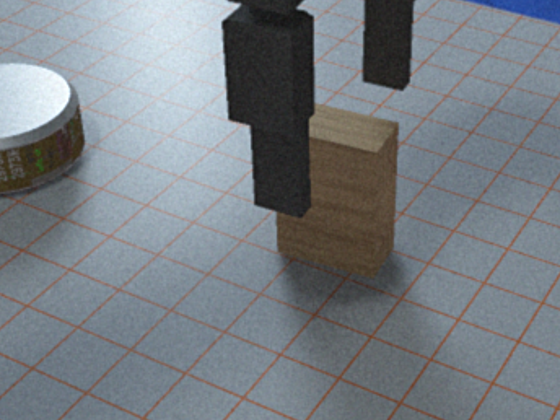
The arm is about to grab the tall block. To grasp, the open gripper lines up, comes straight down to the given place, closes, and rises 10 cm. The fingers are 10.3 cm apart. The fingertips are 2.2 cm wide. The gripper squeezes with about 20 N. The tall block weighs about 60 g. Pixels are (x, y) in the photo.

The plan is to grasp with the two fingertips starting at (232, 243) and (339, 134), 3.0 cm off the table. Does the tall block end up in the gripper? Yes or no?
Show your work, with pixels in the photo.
Way in: clear.
The fingers overlap it by 4.3 cm from their tips.
Width at the pads: 2.6 cm
Once gripped, the pads press on it head-on.
Weight: about 60 g
Center of mass: (335, 189), 2.3 cm horizontally from the middle of where it's gripped
The pads can hold that.
Answer: Yes
